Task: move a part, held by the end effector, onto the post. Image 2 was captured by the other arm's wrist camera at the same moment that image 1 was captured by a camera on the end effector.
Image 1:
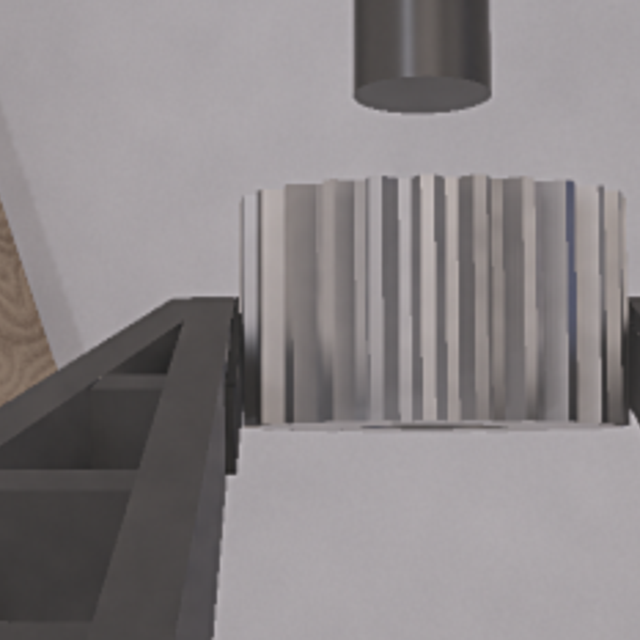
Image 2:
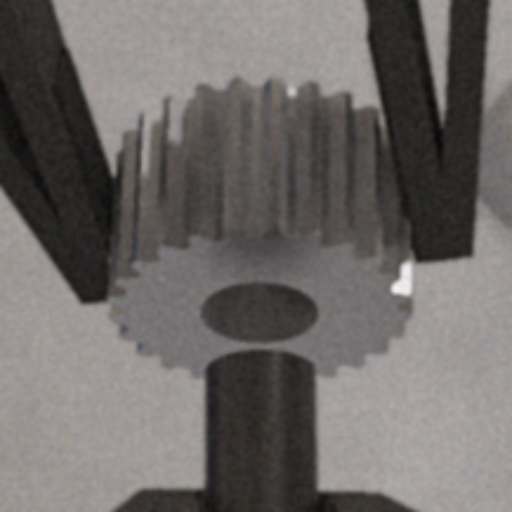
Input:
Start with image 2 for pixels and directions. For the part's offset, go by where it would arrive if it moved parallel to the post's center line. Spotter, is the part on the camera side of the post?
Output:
No
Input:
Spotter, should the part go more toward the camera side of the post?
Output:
Yes
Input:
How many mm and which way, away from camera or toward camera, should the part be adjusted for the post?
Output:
2.7 mm toward the camera.
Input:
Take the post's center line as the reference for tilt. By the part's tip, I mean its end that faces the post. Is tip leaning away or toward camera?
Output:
toward
